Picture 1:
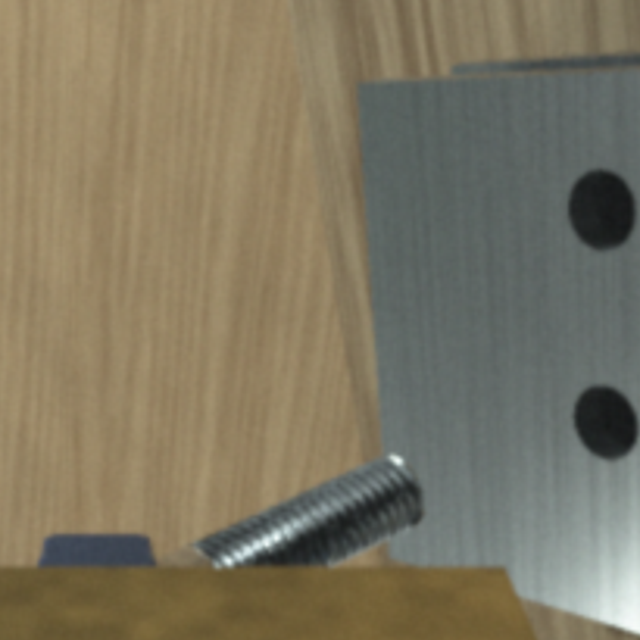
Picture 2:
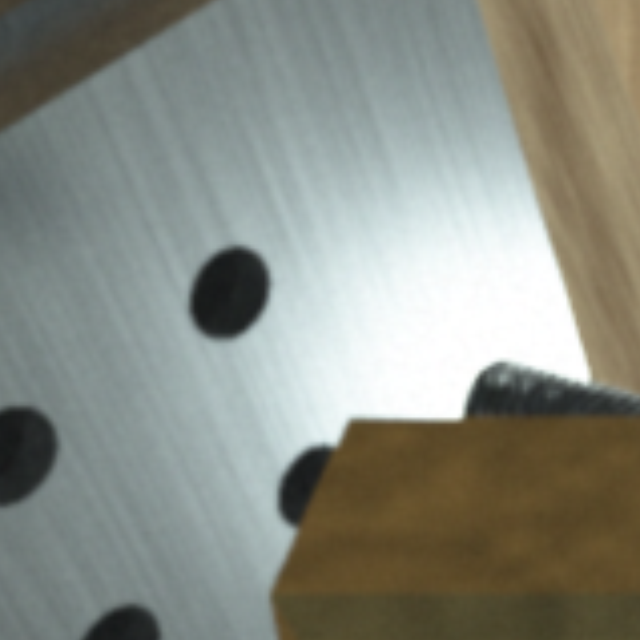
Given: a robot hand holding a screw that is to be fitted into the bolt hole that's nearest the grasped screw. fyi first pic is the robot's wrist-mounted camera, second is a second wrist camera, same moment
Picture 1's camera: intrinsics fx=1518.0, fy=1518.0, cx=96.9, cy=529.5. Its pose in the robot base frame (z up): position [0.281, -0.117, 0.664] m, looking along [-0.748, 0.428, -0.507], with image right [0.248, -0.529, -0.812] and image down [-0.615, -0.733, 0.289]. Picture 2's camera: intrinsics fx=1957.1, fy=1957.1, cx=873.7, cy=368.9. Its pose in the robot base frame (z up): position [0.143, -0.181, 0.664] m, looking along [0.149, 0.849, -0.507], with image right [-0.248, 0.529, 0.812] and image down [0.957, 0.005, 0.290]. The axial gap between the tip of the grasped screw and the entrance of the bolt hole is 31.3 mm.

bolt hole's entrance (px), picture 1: [605, 422]
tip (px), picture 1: [399, 490]
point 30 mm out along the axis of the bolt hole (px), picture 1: [414, 498]
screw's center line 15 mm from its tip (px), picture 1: [285, 544]
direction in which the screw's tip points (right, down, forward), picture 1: [0.82, -0.36, 0.45]
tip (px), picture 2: [494, 404]
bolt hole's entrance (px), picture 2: [230, 293]
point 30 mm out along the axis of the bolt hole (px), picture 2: [473, 395]
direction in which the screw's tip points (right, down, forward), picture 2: [-0.82, -0.21, 0.54]
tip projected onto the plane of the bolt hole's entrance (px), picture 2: [240, 298]
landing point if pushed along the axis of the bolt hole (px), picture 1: [599, 413]

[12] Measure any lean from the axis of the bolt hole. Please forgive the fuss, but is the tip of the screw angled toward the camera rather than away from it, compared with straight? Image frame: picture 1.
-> Yes

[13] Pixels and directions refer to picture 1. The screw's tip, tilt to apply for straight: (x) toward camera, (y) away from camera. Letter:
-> y

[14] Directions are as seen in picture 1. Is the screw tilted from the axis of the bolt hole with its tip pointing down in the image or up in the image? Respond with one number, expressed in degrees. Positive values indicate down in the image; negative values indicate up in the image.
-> -3

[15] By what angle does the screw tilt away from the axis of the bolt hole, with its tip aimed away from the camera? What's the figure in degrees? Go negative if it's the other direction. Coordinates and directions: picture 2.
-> 3
